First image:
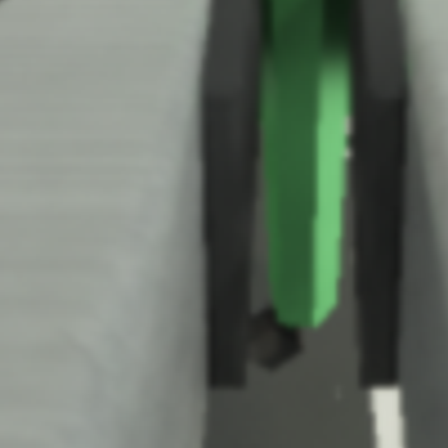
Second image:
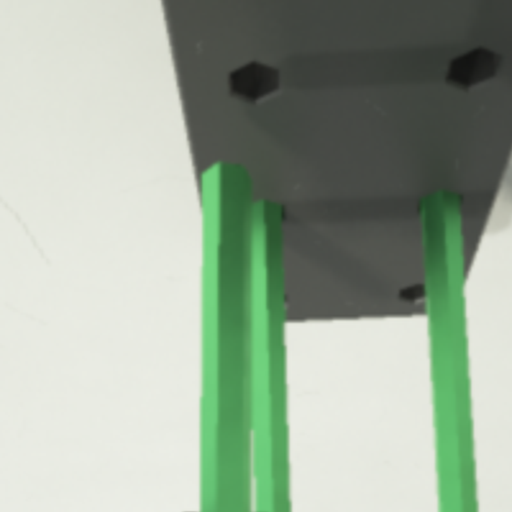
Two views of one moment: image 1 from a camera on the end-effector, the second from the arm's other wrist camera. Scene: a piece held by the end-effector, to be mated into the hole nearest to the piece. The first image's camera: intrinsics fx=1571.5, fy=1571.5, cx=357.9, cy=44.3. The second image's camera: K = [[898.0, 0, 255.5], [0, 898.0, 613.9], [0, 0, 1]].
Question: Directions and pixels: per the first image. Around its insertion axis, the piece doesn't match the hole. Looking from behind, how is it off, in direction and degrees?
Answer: Counter-clockwise by 15°
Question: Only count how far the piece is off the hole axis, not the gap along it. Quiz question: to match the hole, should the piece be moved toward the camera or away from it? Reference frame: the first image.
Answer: Away from it
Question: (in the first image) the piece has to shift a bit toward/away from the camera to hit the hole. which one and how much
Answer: away, 1 mm
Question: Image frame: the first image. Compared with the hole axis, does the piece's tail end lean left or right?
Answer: right
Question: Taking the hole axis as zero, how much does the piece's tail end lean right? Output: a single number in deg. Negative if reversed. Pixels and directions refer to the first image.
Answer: 2
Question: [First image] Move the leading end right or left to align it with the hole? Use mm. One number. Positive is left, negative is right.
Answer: 4
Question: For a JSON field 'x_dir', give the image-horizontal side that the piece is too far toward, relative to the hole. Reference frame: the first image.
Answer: right
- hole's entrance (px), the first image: (269, 336)
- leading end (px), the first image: (302, 299)
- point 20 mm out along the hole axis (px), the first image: (259, 260)
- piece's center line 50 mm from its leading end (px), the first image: (304, 19)
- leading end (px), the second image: (227, 174)
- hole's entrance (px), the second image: (255, 83)
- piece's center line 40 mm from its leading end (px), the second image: (225, 500)
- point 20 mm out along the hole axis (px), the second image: (259, 235)
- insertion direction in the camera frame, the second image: [-0.03, -0.99, 0.14]
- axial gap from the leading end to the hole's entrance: 13 mm
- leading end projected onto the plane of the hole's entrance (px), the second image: (225, 77)
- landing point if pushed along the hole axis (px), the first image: (306, 346)
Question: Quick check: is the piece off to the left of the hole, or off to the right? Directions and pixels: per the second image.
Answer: It's off to the left.
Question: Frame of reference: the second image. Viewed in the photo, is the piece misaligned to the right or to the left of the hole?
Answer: Left
